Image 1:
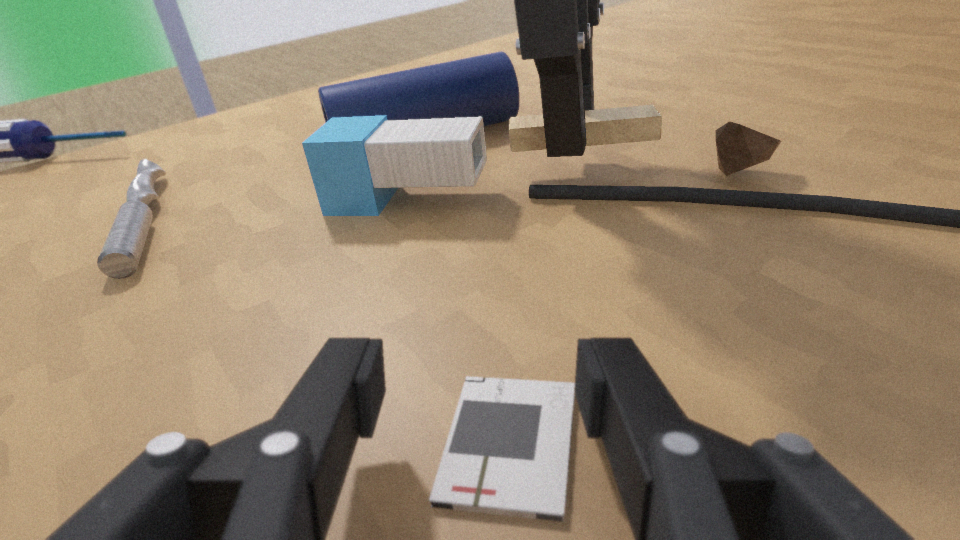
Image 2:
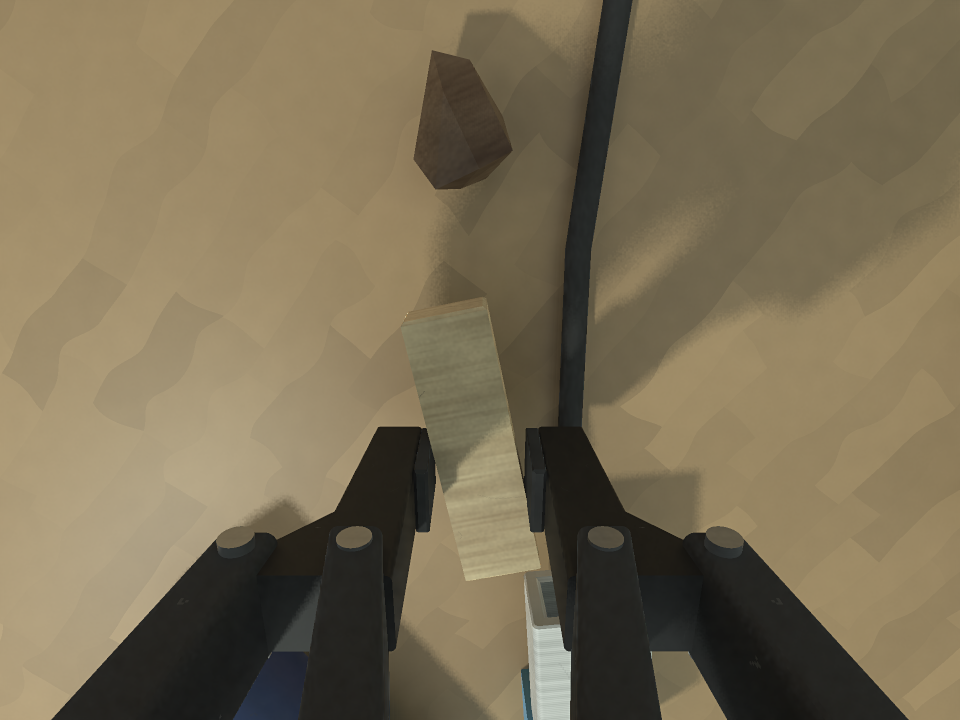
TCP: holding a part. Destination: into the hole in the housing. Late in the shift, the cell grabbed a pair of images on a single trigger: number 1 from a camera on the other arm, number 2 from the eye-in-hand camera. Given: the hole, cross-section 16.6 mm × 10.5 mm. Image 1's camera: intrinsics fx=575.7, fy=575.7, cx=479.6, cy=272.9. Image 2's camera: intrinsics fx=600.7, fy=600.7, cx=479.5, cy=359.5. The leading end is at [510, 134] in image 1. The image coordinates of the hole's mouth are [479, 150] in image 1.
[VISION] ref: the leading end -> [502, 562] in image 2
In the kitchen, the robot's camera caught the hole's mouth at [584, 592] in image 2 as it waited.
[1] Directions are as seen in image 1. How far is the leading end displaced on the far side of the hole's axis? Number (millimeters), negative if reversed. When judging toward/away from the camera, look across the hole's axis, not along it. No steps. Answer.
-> 15.1
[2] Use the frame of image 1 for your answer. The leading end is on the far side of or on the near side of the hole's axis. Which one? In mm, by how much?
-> far side, 15.1 mm
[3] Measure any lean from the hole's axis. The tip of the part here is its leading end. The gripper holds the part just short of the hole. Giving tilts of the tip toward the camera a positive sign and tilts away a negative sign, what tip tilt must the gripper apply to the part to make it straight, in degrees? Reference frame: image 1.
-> -7°
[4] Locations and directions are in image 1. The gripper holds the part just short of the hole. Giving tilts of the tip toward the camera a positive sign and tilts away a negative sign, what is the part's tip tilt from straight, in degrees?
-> +7°
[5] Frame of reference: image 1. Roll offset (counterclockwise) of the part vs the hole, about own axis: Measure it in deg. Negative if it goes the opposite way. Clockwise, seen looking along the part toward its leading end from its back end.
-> -2
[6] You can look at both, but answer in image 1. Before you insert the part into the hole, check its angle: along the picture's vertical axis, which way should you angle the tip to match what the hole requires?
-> Up
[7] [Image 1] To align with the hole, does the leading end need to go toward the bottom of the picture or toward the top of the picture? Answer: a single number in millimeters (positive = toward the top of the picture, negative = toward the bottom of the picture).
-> -5.3
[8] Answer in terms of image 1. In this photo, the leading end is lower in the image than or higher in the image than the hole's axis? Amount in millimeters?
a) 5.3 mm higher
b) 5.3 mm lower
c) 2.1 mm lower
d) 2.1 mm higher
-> a
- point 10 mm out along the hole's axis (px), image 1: [507, 149]
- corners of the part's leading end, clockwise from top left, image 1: [509, 119], [511, 138], [510, 150], [508, 130]
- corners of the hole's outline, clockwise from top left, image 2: [539, 579], [618, 572], [632, 607], [547, 614]
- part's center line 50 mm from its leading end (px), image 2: [447, 322]
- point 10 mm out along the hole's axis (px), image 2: [583, 550]
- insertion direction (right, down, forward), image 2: [0.07, 0.95, 0.30]
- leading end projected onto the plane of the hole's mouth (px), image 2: [505, 598]
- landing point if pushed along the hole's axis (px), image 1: [487, 135]
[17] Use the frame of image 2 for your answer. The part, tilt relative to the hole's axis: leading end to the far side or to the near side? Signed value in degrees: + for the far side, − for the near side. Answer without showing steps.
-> 1
